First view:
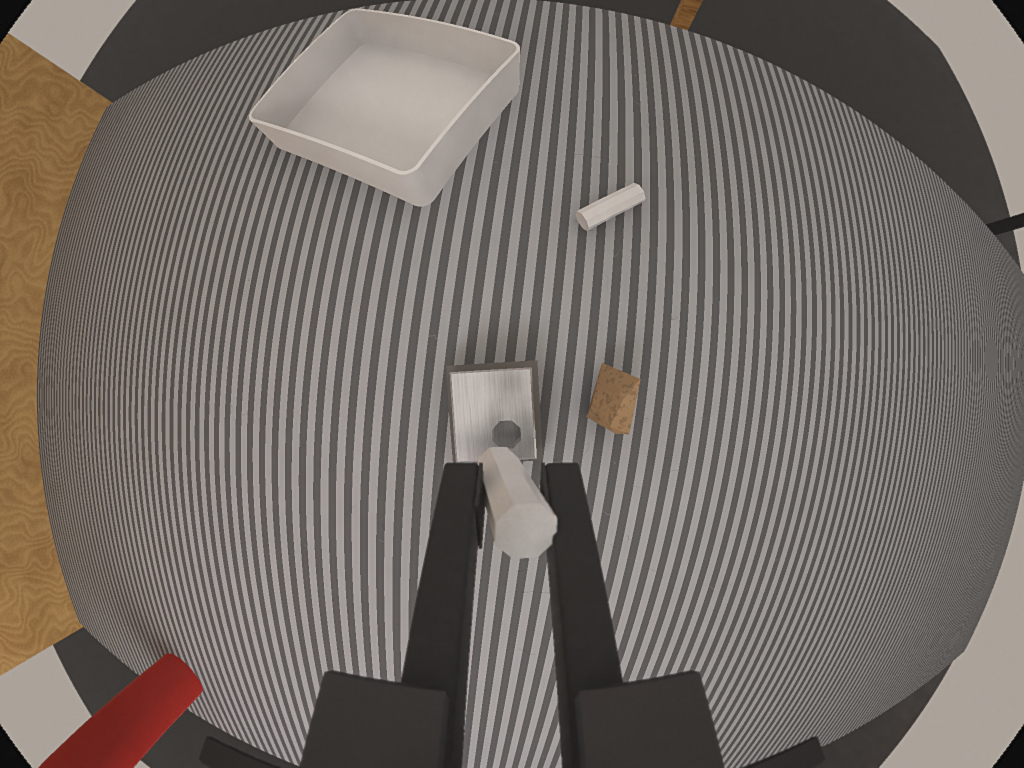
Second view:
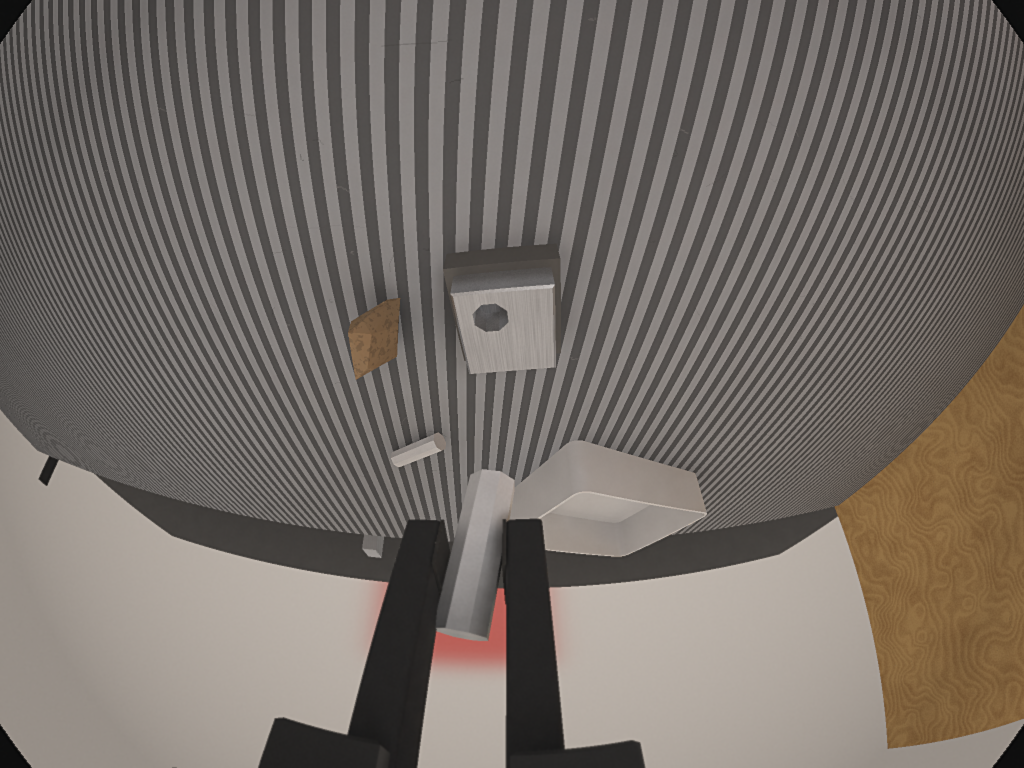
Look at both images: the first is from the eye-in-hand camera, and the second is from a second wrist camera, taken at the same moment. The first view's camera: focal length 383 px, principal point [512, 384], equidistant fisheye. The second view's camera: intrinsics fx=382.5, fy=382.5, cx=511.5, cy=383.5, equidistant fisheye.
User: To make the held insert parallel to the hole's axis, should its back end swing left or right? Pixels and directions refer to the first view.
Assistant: left

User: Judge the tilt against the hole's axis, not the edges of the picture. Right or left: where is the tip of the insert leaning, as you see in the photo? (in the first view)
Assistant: left

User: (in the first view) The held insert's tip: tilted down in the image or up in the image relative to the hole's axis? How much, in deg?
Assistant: up, 4.6°

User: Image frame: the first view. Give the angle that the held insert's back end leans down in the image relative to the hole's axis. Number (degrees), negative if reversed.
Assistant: +4.6

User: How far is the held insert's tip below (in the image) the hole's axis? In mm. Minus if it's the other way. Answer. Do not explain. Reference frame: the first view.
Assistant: -1.1

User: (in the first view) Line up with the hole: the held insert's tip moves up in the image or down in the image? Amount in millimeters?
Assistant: down, 1.1 mm
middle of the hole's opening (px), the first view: [506, 434]
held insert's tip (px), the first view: [498, 466]
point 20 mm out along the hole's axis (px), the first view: [505, 440]
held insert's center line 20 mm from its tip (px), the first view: [506, 487]
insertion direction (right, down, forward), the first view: [0.00, -0.01, 1.00]
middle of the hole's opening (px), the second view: [490, 318]
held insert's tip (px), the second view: [492, 482]
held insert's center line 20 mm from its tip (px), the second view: [480, 539]
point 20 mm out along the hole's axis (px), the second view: [489, 347]
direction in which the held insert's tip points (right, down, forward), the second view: [0.14, -0.68, 0.72]
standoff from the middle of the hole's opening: 81.4 mm
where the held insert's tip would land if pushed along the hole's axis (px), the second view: [494, 319]
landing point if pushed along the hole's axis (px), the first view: [503, 432]
